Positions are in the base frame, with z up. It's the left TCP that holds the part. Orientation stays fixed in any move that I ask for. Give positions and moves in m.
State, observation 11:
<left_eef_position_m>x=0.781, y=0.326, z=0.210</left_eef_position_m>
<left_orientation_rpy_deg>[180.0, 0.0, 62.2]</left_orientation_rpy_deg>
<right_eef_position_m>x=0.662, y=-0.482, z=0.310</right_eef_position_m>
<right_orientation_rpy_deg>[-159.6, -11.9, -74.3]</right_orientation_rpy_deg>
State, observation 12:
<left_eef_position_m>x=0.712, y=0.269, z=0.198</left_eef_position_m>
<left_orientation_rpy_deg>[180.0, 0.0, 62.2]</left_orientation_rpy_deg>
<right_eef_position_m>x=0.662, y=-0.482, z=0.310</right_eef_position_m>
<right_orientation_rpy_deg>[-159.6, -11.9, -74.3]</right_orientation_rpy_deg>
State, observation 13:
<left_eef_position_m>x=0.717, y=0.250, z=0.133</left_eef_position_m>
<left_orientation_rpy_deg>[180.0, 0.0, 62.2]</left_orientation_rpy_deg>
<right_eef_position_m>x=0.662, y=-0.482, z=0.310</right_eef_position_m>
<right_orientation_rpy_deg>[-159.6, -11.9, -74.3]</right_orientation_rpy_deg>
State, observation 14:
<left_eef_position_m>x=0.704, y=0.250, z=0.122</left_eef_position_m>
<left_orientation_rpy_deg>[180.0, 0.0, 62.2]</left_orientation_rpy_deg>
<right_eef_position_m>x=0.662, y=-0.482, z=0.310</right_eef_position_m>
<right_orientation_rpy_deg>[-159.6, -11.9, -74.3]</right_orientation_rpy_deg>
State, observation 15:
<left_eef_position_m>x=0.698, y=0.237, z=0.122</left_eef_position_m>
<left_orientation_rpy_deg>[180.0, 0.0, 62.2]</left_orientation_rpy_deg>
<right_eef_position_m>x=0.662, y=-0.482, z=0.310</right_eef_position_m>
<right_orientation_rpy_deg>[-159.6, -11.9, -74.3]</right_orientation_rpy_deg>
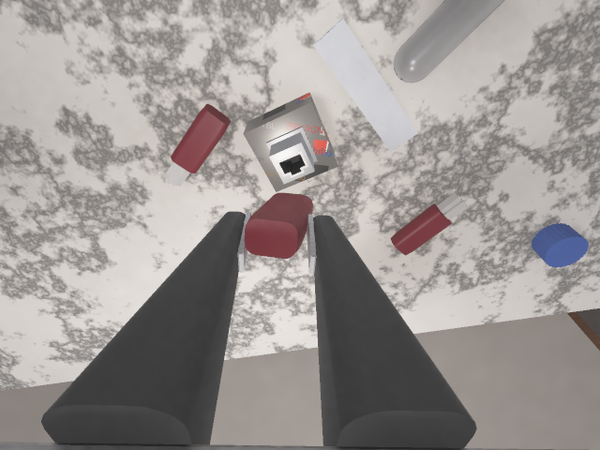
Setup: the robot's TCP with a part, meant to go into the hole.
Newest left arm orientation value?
[180.0, 0.0, 62.2]

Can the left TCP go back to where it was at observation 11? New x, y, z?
x=0.781, y=0.326, z=0.210

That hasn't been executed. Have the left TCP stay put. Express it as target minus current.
x=0.000, y=0.000, z=0.000
